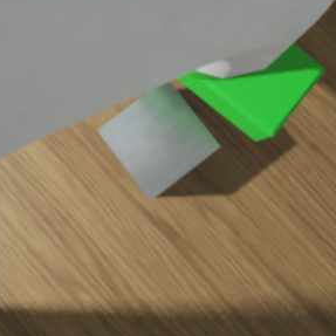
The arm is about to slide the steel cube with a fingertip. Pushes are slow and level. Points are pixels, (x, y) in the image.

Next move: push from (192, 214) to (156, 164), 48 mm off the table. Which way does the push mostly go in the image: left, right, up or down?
up

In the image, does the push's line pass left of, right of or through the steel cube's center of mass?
Left of it

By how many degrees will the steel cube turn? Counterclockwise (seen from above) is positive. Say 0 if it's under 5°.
-12
